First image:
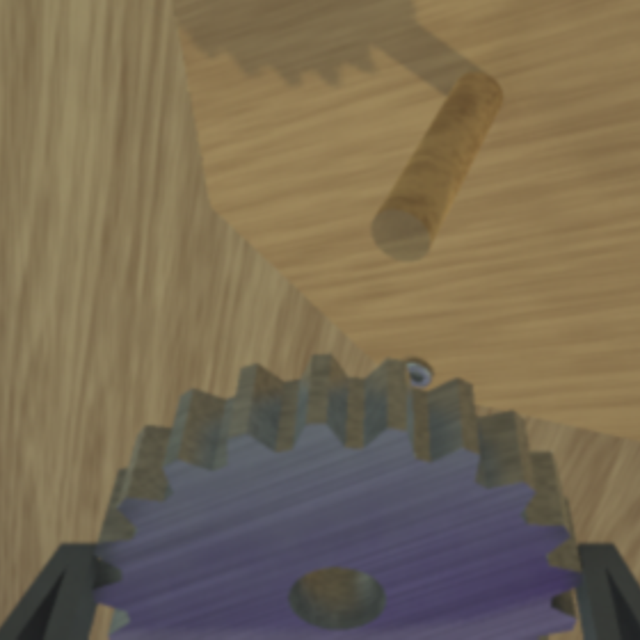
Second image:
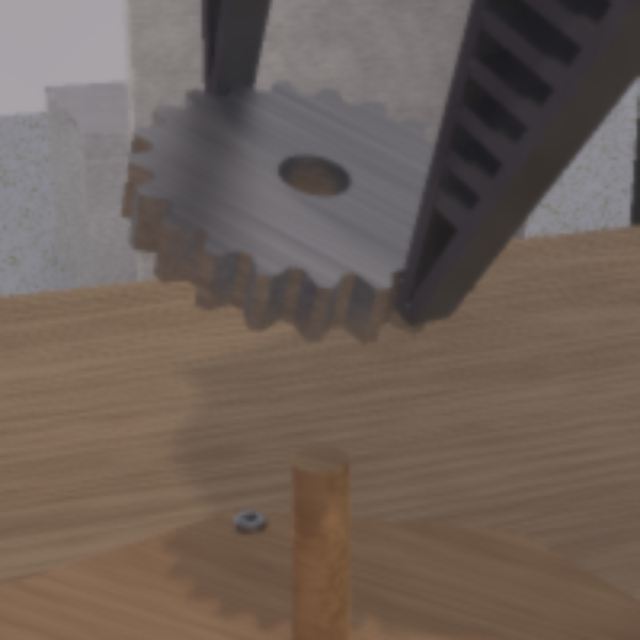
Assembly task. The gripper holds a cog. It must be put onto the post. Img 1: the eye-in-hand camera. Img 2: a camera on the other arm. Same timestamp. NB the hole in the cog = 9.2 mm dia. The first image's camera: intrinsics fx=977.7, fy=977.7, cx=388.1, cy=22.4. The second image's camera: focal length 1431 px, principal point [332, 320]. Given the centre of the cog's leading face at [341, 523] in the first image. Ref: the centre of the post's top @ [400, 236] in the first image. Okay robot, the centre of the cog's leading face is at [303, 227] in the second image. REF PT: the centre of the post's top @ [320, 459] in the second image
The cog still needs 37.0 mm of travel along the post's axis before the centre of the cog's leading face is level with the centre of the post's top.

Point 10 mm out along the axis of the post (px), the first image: [373, 285]
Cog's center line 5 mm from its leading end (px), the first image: [338, 570]
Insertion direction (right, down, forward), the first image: [0.34, -0.42, 0.84]
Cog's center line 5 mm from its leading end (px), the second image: [310, 194]
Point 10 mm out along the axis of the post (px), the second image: [320, 394]
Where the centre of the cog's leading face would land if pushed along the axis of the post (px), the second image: [305, 489]
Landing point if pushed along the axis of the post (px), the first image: [448, 286]
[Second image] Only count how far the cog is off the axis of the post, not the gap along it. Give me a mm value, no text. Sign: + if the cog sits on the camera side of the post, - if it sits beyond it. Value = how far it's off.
9.1
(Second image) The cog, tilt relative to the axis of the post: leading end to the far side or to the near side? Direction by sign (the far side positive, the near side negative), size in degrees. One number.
+17
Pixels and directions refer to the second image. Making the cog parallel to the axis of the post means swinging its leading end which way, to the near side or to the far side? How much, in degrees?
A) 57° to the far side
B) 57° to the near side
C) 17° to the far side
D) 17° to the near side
D
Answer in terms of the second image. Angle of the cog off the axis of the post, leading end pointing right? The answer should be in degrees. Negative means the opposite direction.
-11
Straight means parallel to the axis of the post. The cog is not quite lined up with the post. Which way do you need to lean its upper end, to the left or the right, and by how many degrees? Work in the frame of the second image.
To the left, 11°
